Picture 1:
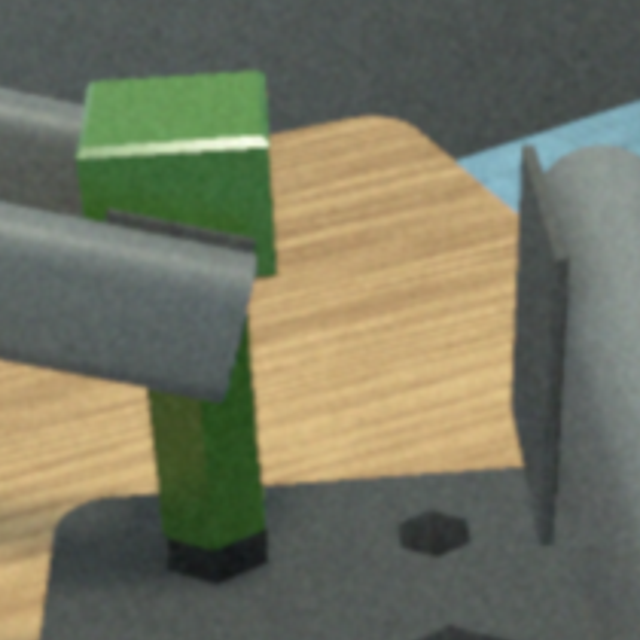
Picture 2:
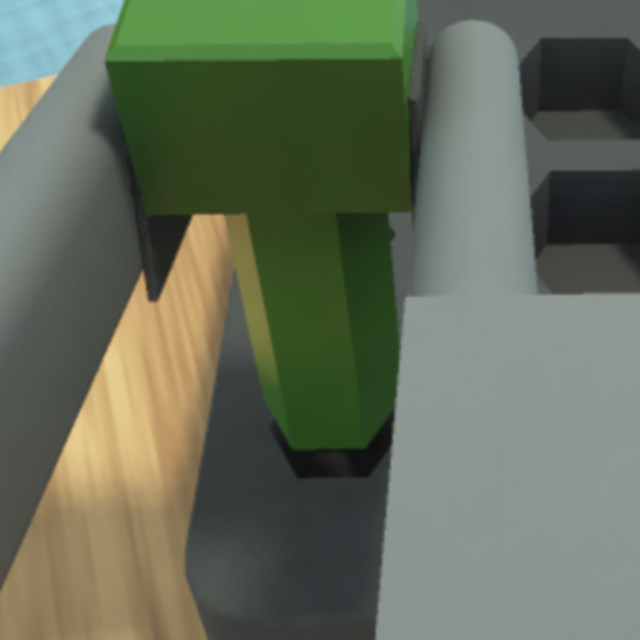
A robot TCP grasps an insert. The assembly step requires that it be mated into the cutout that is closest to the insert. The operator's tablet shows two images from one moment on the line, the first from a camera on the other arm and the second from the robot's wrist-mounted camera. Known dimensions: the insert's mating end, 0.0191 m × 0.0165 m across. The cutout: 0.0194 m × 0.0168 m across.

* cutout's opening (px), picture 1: [217, 549]
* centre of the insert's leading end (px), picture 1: [214, 515]
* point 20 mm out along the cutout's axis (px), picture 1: [207, 448]
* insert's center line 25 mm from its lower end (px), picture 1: [201, 385]
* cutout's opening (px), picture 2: [337, 425]
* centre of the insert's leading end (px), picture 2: [333, 396]
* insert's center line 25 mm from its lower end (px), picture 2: [315, 277]
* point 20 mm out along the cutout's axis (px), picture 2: [324, 337]
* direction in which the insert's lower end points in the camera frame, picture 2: [-0.01, 0.73, 0.69]
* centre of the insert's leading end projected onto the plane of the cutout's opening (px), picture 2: [338, 425]
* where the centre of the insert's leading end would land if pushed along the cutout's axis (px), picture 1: [217, 549]

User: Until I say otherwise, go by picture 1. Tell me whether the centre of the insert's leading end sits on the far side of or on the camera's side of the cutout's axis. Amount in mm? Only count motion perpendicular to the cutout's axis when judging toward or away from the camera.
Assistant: 0.0 mm
